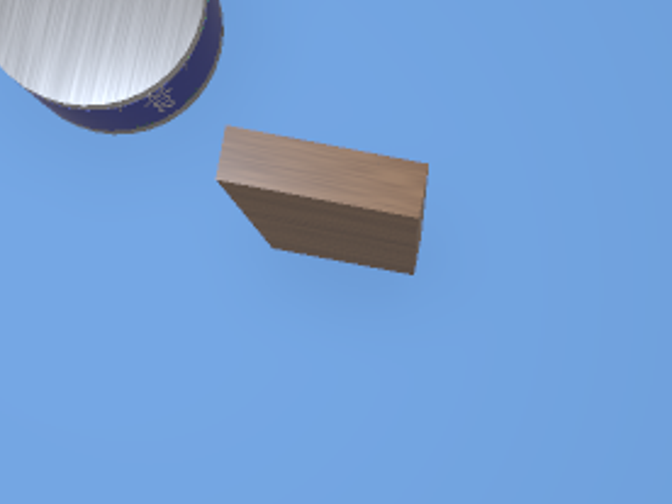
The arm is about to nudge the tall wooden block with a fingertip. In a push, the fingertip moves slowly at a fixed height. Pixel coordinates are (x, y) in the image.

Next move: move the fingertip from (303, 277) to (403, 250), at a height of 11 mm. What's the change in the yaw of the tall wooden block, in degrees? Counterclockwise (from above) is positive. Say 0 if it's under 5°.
16

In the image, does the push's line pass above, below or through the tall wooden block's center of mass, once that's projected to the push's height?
Below it

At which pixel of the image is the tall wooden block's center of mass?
(336, 213)

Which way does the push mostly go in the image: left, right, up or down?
right
